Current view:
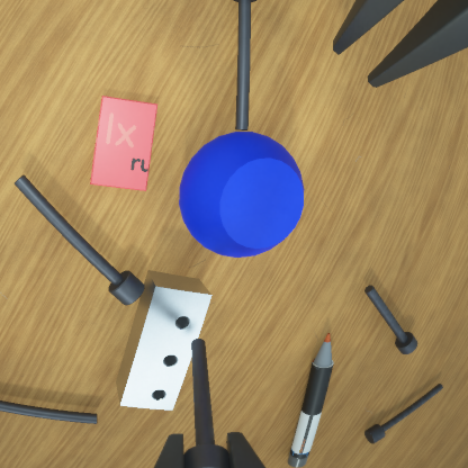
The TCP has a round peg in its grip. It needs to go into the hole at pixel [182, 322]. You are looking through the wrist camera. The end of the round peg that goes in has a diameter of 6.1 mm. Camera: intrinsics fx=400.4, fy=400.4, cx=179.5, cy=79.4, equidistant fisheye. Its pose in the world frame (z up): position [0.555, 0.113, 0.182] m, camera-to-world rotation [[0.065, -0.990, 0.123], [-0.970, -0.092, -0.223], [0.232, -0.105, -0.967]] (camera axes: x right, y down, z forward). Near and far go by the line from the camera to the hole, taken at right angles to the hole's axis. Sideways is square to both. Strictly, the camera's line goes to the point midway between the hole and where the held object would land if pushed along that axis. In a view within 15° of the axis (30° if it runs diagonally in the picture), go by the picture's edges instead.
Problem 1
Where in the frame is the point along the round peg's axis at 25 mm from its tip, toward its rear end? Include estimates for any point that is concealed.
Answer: (200,379)

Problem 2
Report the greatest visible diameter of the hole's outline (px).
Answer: 14 px

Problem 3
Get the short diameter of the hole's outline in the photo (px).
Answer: 12 px

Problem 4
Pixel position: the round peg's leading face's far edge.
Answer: (200,347)

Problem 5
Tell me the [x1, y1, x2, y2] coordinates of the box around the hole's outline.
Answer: [175, 316, 189, 328]

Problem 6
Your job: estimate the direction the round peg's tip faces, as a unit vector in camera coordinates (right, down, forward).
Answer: [0.00, 0.00, 1.00]

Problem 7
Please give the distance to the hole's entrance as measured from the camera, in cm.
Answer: 18.9 cm

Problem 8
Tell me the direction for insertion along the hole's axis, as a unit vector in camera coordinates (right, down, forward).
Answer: [-0.23, 0.11, 0.97]

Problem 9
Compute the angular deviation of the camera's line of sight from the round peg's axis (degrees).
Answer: 37.8 degrees

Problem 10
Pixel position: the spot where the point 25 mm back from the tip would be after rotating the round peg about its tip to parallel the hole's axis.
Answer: (216,373)

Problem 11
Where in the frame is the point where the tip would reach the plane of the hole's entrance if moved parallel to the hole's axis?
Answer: (193,335)

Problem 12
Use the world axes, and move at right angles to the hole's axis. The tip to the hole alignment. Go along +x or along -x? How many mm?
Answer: +x, 7.0 mm

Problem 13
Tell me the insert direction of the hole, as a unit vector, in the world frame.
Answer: [0.00, 0.00, -1.00]

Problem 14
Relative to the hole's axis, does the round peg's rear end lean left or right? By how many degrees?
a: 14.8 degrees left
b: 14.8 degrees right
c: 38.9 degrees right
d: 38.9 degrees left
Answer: a

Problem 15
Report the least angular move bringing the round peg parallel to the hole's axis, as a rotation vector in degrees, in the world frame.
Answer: [13, 7, 0]

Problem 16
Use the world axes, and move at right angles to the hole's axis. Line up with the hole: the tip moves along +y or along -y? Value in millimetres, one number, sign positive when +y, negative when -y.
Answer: +5.4

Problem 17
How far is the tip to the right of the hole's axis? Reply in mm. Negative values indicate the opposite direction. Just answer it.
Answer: +1.5

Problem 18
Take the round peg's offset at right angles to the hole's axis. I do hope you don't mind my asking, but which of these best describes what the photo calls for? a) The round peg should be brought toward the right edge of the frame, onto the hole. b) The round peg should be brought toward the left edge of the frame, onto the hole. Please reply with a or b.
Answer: b

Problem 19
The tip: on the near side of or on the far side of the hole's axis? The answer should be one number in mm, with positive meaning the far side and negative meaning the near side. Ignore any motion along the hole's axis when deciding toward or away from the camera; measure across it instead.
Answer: +8.7

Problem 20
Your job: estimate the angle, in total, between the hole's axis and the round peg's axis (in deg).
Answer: 14.8 degrees
